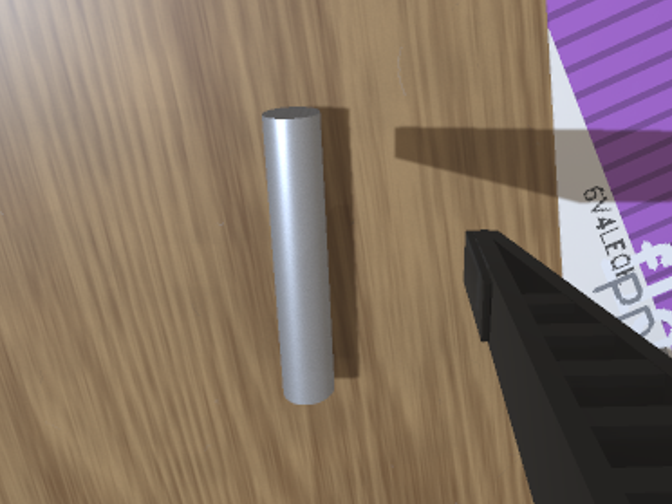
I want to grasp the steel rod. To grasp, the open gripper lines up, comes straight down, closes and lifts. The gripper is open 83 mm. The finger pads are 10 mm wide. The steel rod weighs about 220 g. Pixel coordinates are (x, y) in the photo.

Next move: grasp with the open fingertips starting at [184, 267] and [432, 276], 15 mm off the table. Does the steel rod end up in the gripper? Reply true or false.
false
